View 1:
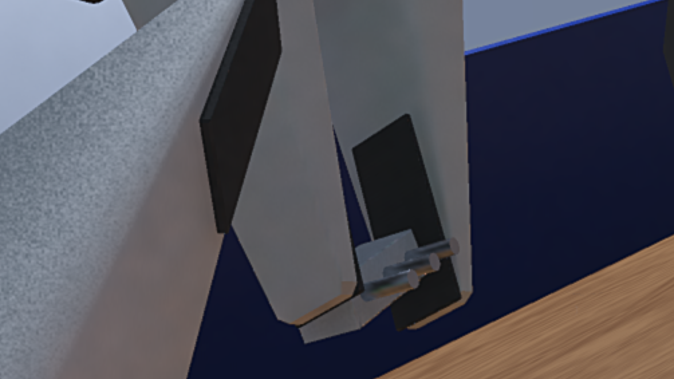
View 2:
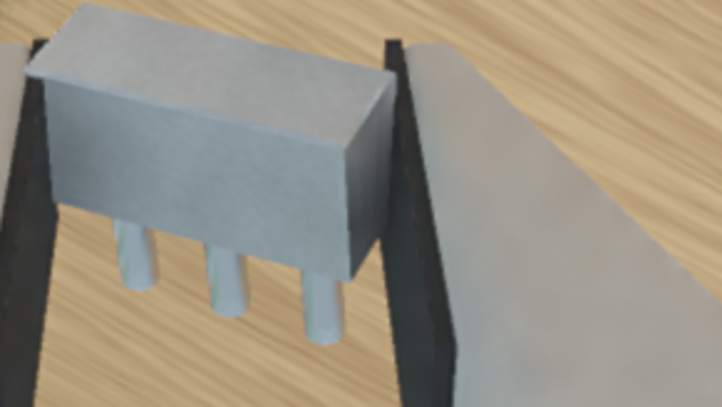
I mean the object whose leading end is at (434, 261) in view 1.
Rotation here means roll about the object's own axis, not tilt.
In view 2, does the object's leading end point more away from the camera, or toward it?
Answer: Away

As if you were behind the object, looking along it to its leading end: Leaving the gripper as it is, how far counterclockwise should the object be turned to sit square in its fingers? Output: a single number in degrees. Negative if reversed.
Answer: 26

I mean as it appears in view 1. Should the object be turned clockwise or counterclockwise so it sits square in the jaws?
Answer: Clockwise

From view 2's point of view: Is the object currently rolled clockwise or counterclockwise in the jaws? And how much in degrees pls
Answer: Clockwise, 26 degrees

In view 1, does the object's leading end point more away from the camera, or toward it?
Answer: Toward
